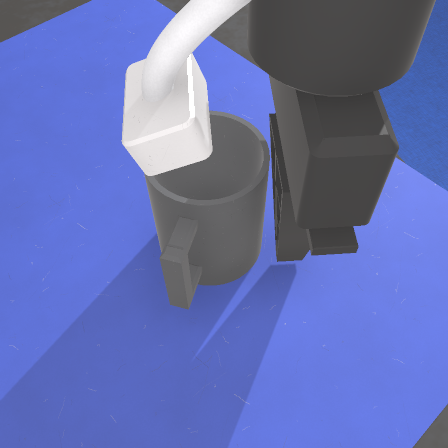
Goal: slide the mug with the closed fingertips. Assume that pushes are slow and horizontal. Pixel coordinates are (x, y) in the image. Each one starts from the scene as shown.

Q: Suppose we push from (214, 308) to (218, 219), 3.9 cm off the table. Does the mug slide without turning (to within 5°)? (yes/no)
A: no

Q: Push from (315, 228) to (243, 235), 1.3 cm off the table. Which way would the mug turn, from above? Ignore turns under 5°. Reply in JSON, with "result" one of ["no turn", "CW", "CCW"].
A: {"result": "no turn"}
